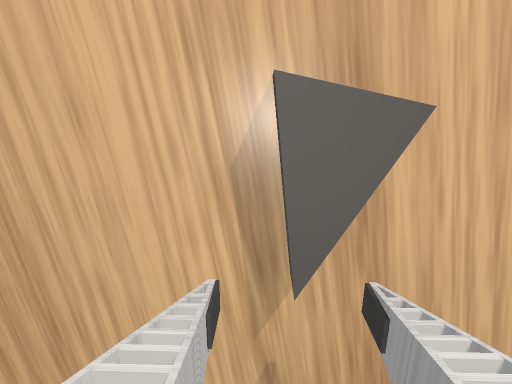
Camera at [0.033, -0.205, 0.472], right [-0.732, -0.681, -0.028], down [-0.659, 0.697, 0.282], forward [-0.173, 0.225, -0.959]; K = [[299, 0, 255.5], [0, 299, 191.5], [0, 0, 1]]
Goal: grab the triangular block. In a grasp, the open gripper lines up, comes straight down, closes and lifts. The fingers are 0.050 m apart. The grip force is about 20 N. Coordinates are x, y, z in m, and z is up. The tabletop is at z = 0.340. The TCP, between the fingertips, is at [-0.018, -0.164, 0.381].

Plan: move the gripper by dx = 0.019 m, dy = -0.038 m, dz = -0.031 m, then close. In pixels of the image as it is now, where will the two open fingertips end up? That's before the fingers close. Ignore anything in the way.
[256, 164] and [379, 165]

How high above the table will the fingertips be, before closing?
0.011 m

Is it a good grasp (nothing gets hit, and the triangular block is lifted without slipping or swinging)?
No

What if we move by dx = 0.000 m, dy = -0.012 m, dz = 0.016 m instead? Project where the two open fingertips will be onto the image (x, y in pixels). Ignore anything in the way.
[238, 302] and [410, 306]

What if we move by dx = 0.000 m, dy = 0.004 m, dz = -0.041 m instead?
[227, 247] and [330, 249]

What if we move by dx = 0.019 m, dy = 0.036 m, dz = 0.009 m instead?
[105, 342] and [252, 345]

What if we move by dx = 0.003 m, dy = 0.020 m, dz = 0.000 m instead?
[178, 323] and [316, 326]
